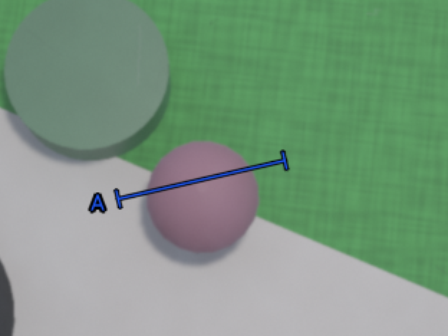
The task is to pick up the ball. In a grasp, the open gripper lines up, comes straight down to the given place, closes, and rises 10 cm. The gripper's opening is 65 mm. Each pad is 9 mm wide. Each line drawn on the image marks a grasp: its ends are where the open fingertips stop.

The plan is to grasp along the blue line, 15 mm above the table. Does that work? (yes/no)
yes
